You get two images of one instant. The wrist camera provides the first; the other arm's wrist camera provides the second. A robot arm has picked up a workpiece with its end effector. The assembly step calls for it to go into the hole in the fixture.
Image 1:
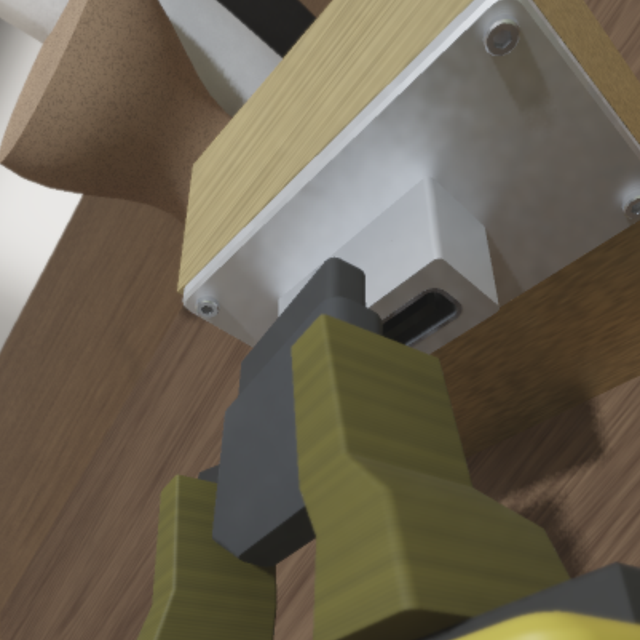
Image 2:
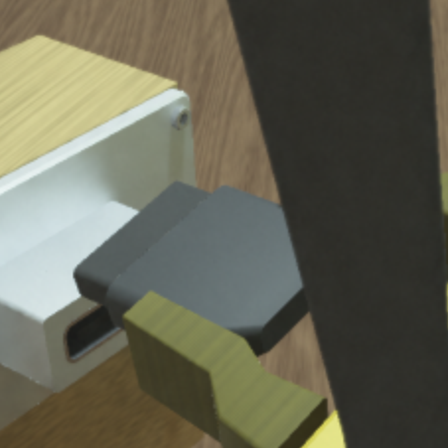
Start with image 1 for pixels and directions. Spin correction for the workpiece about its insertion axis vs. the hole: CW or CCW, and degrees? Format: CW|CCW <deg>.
CW 10
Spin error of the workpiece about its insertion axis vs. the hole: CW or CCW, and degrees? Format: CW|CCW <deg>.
CCW 10
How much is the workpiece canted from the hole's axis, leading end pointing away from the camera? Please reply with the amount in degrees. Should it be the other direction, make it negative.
+1
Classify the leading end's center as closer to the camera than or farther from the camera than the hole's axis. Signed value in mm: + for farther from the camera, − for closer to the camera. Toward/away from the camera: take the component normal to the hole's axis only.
-14.8
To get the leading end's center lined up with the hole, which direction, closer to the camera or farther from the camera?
Farther
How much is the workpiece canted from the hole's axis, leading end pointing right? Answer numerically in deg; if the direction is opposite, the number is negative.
+1
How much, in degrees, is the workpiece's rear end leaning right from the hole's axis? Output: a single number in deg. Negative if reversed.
-1
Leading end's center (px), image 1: [298, 322]
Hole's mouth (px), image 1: [380, 344]
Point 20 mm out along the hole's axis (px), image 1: [386, 423]
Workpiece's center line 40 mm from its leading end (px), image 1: [290, 510]
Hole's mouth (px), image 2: [122, 309]
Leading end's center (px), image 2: [130, 237]
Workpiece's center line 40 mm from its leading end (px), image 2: [279, 297]
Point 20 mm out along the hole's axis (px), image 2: [190, 340]
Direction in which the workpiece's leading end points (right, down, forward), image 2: [-0.81, -0.38, 0.45]
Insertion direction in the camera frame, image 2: [-0.81, -0.40, 0.43]
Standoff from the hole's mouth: 6.6 mm
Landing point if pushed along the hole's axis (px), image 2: [107, 227]
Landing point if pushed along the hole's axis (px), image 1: [298, 297]
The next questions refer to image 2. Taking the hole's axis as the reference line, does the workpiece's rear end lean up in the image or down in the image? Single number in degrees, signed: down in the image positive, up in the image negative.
-1
